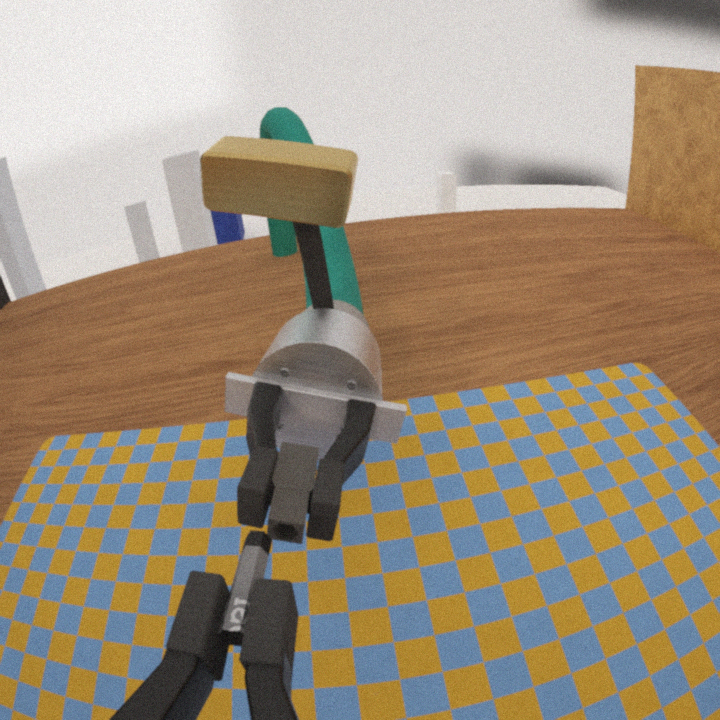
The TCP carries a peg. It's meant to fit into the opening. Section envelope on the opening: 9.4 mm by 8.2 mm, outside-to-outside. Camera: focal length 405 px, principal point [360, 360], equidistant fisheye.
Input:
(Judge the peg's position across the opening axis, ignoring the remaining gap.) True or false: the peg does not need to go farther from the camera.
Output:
False
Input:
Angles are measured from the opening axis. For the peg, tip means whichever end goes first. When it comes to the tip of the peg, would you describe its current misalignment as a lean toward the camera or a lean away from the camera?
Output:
Away
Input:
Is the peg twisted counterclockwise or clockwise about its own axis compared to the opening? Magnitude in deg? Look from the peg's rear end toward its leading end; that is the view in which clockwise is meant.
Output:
10.0 degrees counterclockwise
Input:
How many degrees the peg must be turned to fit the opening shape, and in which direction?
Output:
10.0° clockwise
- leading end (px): [258, 539]
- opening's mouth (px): [285, 531]
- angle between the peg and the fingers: 6.7 degrees
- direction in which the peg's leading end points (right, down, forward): [-0.02, -0.32, 0.95]
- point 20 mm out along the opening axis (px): [277, 578]
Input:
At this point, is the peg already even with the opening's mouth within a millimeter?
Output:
no
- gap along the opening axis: 6.7 mm
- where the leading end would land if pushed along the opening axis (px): [262, 524]
